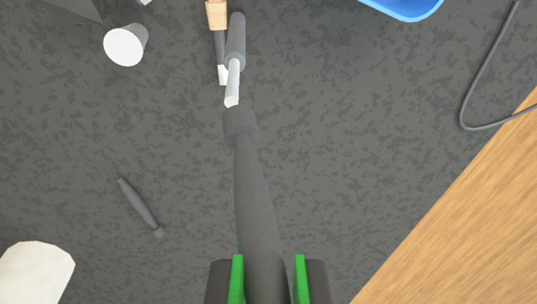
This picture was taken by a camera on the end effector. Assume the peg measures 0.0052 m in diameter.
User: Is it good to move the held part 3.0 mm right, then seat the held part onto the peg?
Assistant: No. That move goes the wrong way. Tilt the held part's tail end 7° left and 9° toward the camera, pivoting on its leading end. Move the held part 3.0 mm left. Then push it straight on.
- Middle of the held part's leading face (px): (238, 117)
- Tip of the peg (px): (231, 102)
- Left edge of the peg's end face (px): (224, 101)
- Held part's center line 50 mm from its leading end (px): (259, 248)
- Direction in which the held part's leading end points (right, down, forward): [-0.17, -0.70, 0.70]
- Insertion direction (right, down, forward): [-0.06, -0.58, 0.81]
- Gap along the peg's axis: 10.9 mm
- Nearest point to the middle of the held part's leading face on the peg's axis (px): (230, 116)
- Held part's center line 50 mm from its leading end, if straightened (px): (234, 228)
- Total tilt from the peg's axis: 11°
